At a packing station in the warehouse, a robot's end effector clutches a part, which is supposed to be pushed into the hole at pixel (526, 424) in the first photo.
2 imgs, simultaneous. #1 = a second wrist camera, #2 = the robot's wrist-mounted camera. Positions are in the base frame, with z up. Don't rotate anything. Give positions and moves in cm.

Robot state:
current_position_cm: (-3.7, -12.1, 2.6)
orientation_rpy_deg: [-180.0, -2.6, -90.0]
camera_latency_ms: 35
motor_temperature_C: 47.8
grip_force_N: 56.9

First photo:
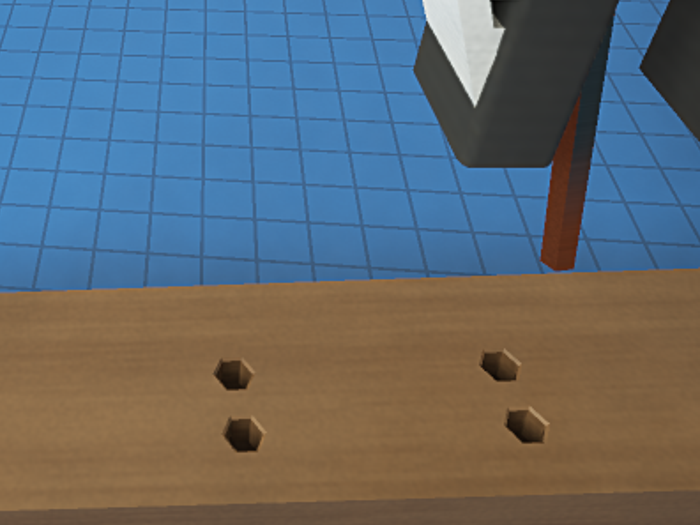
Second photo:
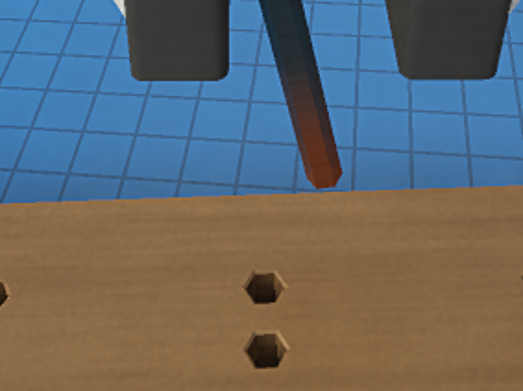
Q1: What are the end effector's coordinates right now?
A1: (-3.7, -12.1, 2.6)
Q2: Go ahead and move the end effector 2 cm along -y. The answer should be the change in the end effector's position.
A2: (0.0, -2.0, 0.0)
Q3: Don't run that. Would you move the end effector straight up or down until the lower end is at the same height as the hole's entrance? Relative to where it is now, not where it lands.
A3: (0.0, 0.0, -1.0)
